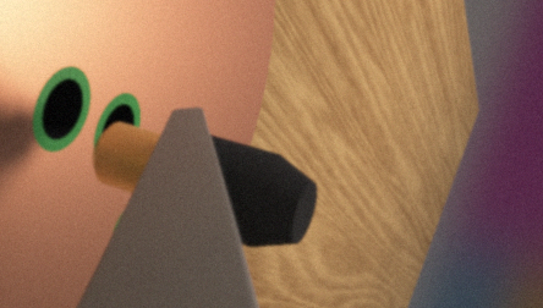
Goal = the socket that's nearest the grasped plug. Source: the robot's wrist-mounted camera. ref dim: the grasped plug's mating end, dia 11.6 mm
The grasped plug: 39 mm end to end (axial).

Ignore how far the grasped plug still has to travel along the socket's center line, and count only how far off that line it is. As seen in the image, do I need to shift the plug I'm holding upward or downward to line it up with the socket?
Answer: upward

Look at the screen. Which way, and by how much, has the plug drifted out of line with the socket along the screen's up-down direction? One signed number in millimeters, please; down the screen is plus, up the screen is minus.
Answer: +5 mm

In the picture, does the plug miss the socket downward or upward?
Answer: It misses downward in the picture.

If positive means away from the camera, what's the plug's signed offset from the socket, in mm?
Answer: +1 mm

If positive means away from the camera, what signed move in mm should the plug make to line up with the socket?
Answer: -1 mm

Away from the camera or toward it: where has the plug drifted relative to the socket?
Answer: Away from it

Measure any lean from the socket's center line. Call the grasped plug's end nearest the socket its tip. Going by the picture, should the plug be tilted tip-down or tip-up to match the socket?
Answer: tip-up

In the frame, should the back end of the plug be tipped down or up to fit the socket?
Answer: down
